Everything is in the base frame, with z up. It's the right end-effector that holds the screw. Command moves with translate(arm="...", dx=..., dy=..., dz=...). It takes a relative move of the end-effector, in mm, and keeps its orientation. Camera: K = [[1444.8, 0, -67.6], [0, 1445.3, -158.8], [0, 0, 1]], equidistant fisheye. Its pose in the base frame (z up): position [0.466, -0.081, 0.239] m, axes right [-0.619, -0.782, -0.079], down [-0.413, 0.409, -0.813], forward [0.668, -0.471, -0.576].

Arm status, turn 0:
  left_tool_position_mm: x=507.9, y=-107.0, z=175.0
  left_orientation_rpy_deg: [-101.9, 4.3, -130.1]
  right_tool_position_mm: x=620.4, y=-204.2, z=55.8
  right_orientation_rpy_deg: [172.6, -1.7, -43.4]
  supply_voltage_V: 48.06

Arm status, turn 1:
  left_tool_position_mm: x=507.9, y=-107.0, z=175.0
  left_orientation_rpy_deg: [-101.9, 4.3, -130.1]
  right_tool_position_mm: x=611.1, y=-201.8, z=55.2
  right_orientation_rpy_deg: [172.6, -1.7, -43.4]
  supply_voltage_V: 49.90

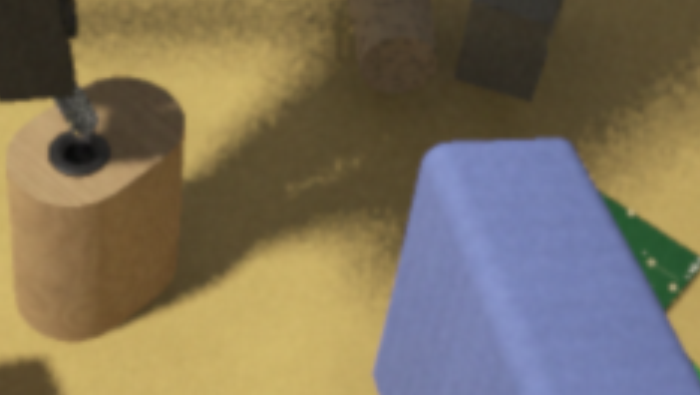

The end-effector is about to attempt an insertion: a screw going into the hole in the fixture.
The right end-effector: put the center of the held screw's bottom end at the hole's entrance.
translate(arm="right", dx=0.9, dy=1.0, dz=-7.3)

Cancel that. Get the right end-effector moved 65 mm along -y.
translate(arm="right", dx=0.0, dy=-65.0, dz=0.0)

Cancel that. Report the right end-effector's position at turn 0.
x=620.4, y=-204.2, z=55.8

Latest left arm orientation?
[-101.9, 4.3, -130.1]
